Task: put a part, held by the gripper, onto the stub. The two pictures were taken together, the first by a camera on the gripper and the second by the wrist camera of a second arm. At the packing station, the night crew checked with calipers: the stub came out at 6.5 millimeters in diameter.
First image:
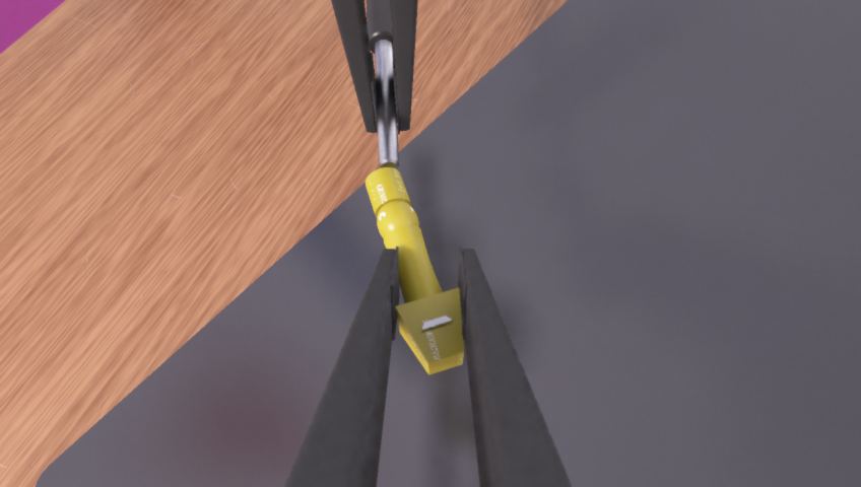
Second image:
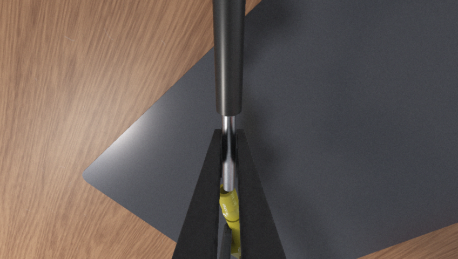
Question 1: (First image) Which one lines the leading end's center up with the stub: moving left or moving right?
Right
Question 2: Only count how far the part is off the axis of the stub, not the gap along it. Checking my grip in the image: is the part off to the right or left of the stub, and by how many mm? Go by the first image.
Left, 2.1 mm
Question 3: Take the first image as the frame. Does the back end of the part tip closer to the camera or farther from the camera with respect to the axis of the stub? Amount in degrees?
Closer, 6°
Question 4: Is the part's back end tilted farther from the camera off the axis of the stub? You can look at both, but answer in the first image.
No
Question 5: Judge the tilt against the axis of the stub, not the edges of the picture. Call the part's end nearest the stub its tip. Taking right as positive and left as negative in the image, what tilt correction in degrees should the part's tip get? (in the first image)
13°
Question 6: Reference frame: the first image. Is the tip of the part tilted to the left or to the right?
The tip is tilted to the left.
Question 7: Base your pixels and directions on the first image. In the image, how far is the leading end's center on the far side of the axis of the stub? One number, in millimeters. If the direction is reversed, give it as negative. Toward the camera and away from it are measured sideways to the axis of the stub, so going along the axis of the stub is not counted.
1.6
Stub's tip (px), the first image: (389, 166)
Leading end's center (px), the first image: (382, 179)
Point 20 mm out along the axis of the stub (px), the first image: (391, 223)
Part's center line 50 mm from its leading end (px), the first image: (432, 323)
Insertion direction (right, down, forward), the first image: [-0.07, -0.90, 0.43]
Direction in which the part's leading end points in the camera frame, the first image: [-0.31, -0.82, 0.48]
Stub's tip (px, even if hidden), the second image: (229, 187)
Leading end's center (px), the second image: (225, 189)
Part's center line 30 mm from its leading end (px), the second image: (236, 223)
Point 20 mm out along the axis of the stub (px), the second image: (229, 209)
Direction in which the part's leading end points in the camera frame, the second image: [-0.23, -0.82, -0.52]
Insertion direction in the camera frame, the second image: [0.00, -0.79, -0.61]
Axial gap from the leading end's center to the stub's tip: 3.4 mm
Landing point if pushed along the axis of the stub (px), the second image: (225, 185)
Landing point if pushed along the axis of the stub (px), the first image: (382, 169)
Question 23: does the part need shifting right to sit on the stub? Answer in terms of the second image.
yes
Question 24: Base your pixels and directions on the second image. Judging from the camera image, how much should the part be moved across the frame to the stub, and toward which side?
2.2 mm toward the right
